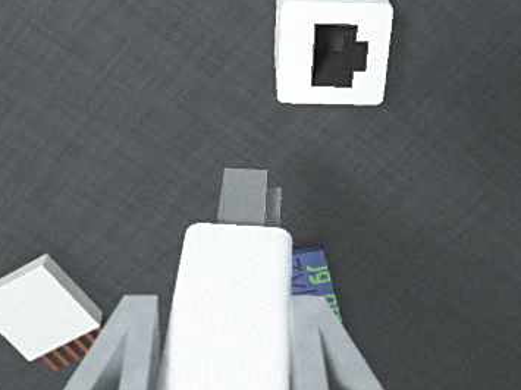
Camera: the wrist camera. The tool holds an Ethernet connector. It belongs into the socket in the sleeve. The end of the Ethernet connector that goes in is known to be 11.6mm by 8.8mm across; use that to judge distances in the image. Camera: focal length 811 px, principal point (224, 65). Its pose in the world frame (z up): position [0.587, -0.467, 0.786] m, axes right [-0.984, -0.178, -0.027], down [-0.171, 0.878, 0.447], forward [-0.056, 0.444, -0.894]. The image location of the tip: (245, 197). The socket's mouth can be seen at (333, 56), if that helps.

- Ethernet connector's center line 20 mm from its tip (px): (236, 291)
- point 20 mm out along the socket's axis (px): (345, 111)
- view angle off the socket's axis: 26°
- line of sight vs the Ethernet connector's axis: 39°
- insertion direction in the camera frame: [0.03, -0.45, 0.89]
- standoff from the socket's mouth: 26.5 mm
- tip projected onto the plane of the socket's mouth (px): (246, 113)
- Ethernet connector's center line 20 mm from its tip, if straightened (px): (245, 284)
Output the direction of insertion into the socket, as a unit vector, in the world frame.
[0.00, 0.00, -1.00]
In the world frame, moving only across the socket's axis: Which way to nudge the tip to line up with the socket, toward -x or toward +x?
-x
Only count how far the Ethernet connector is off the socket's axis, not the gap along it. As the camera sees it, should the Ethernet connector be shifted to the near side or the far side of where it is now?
the near side
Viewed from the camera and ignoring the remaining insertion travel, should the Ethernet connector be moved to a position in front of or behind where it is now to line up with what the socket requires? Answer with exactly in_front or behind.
in_front
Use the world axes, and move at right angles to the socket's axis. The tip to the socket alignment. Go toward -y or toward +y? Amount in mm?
-y, 14.7 mm
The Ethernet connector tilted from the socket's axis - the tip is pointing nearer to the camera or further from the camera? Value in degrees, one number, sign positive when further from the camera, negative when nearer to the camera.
-3
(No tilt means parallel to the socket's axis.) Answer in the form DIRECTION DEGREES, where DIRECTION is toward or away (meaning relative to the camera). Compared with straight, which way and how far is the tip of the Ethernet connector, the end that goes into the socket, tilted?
toward 3
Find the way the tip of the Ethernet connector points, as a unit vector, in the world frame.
[-0.05, -0.07, -1.00]
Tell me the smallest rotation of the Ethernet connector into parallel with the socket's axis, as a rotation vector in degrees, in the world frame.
[4, -3, 0]
